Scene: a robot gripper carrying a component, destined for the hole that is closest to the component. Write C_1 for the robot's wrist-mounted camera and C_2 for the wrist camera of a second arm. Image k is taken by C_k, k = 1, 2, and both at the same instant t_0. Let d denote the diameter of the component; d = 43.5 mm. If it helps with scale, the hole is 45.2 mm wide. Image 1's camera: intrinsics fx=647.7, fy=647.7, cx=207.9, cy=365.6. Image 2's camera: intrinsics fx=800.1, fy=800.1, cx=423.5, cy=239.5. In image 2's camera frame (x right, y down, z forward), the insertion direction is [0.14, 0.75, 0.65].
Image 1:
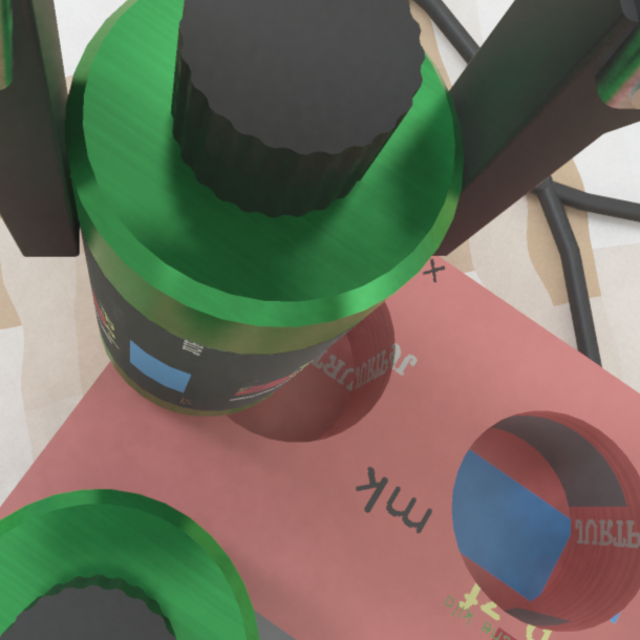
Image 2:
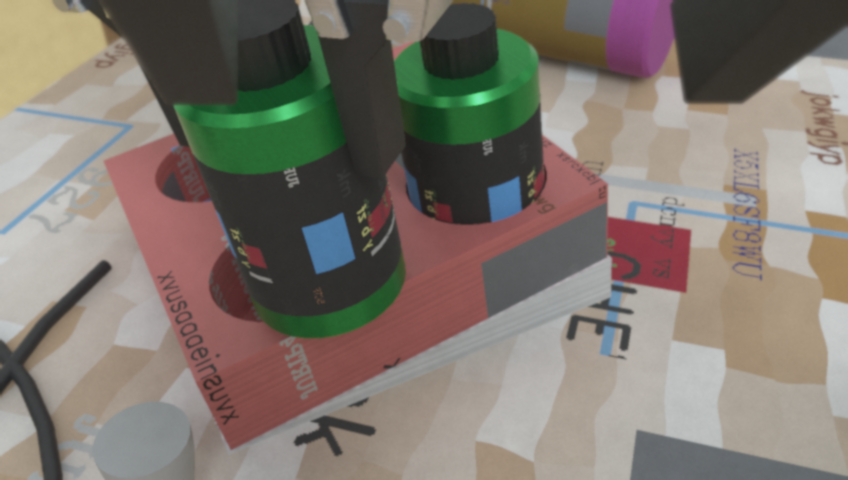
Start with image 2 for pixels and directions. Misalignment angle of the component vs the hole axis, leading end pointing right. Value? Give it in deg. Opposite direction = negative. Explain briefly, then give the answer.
Leading end at (330, 285)
50 mm back along its center line: (285, 137)
If it were straight, that would be at (285, 137)
The difference has a component of 0.0 px left
At about 4.19 px/mm, that's 0.0 / 4.19 = 0.0 mm
Its tail end leans asin(0.0 / 50) = 0° that way
Answer: 0

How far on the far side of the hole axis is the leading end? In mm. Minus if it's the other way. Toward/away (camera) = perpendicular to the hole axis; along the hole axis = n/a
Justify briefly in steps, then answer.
Image 2: leading end at (330, 285), hole at (283, 265)
Image 1: leading end at (203, 314), hole at (293, 336)
Let g be the gap along the axis, d the offset away from image 2's camera, and s the offset to the right in image 2
s ≈ 11.0 mm
In image 2 it looks -9.4 mm out along the axis: 0.77 g + 0.64 d - 0.02 s = -9.4
In image 1 it looks -16.7 mm across the axis (right is positive): 1.0 d - 0.03 s = -16.7
Solving: g = 1.7 mm, d = -16.4 mm
Answer: -16.4
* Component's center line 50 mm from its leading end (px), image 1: (243, 205)
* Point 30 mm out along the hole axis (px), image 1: (336, 290)
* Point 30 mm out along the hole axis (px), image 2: (255, 185)
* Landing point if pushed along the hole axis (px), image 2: (332, 289)
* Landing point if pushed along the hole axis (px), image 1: (202, 316)

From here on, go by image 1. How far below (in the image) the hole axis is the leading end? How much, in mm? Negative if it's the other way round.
-3.6

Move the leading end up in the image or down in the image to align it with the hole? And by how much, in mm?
Down, 3.6 mm
